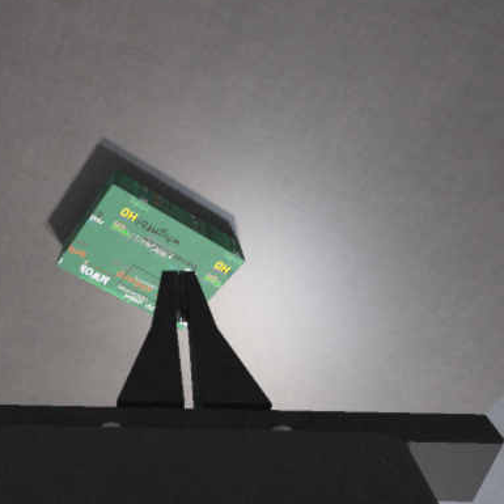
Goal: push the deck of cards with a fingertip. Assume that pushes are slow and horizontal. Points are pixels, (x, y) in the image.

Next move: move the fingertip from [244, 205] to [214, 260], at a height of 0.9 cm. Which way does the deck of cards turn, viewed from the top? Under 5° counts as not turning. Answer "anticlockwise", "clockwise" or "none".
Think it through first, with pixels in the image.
In the image, it goes mostly down.
The center of mass is at [150, 253].
The push's line passes right of the center of mass.
Pushing down, right of the center of mass, turns it clockwise.
Answer: clockwise
